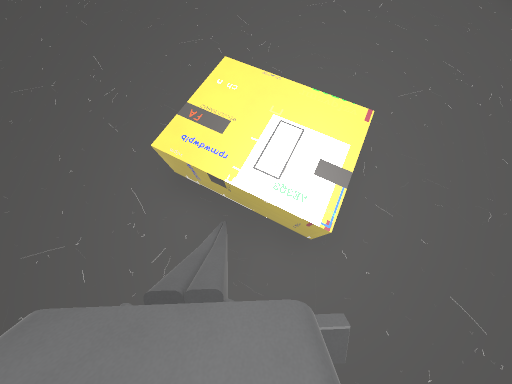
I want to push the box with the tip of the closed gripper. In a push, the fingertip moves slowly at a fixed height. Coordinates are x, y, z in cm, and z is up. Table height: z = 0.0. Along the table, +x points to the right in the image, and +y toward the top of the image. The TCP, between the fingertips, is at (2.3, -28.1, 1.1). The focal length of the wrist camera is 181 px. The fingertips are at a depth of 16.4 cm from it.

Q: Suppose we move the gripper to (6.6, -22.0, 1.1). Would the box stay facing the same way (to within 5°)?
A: No

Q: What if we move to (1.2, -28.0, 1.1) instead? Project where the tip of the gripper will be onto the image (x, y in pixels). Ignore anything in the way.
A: (211, 225)

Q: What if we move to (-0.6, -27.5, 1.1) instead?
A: (192, 220)
